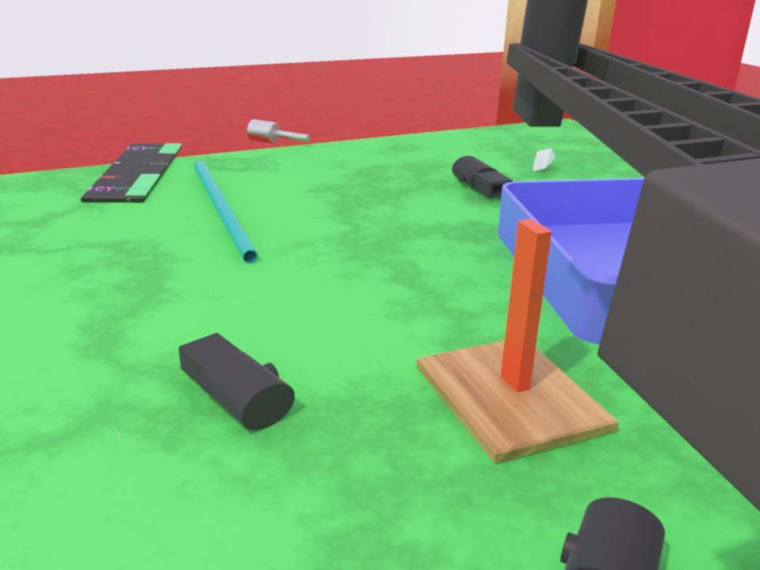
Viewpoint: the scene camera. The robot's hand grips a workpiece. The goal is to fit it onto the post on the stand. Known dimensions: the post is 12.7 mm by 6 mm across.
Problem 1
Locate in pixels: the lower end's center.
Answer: (535, 118)
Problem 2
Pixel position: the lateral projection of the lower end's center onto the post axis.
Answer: (548, 121)
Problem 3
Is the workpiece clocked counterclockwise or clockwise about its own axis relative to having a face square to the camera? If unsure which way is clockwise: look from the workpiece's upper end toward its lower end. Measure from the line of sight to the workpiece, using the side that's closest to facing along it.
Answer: counterclockwise
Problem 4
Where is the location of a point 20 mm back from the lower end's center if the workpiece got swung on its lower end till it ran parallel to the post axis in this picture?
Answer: (543, 57)
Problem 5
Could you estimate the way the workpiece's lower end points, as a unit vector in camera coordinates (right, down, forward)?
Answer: [-0.07, 0.85, 0.52]
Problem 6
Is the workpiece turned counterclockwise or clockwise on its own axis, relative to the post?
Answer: clockwise
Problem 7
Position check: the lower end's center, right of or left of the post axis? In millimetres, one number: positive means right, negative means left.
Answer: -4
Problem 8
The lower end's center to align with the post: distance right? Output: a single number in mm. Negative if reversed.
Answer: 4
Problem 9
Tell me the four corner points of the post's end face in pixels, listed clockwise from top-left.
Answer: (518, 221), (532, 219), (551, 231), (537, 233)
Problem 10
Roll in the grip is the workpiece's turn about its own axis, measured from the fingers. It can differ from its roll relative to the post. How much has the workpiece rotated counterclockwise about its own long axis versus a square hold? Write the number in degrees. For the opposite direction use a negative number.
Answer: -12
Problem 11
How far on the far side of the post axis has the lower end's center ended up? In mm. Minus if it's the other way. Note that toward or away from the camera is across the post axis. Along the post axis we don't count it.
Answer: 4
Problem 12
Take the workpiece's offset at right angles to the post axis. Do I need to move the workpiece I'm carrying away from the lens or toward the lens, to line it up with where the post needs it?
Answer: I need to move it toward the lens.
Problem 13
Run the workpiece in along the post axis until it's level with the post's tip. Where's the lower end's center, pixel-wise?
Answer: (523, 221)
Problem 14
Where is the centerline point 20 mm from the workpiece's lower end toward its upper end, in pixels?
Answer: (546, 58)
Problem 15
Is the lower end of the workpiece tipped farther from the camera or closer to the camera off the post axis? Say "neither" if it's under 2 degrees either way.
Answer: farther
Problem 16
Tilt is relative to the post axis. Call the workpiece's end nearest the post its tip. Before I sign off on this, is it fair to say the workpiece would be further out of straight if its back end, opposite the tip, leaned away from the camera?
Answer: No
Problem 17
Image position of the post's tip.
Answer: (534, 226)
